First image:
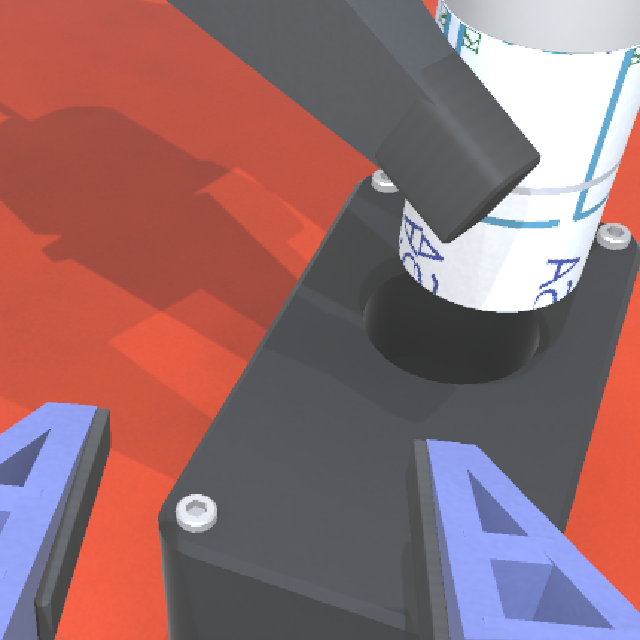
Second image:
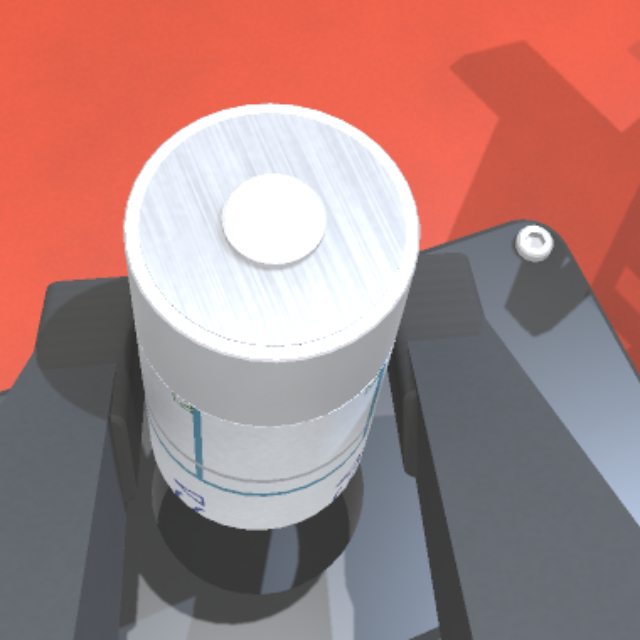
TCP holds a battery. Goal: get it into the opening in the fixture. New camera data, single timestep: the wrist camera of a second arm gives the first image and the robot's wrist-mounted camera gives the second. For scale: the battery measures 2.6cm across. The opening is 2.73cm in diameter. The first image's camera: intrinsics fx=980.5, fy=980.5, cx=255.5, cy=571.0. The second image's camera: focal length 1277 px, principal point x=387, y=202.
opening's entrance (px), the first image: x=451, y=323
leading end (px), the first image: x=489, y=255
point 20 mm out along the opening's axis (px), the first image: x=477, y=209
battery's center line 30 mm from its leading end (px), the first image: x=543, y=38
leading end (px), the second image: x=259, y=424
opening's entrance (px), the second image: x=258, y=487
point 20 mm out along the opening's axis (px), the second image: x=265, y=432
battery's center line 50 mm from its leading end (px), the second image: x=273, y=223
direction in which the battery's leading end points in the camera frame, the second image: [-0.11, 0.50, 0.86]
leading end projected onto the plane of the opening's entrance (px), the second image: x=255, y=462
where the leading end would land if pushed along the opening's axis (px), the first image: x=470, y=331
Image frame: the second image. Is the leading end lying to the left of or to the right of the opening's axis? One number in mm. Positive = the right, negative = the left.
-0.8
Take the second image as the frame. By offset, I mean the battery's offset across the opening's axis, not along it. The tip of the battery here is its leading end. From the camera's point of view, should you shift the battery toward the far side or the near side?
The near side
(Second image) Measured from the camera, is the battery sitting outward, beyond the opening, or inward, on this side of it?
Outward
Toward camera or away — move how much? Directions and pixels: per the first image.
1.1 mm away from the camera.
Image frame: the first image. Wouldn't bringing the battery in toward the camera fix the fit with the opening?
No
